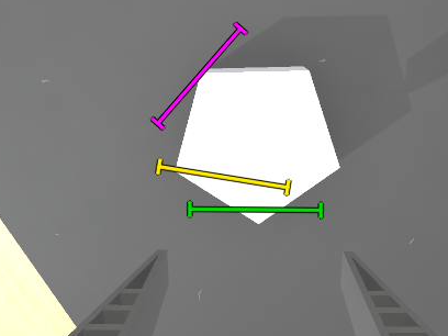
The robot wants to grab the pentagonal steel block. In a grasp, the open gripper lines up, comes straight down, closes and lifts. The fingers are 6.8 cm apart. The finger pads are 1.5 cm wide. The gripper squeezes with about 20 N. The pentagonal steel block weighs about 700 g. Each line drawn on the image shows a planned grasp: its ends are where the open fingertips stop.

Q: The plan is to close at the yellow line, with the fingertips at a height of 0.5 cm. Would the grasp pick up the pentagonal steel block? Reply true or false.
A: false
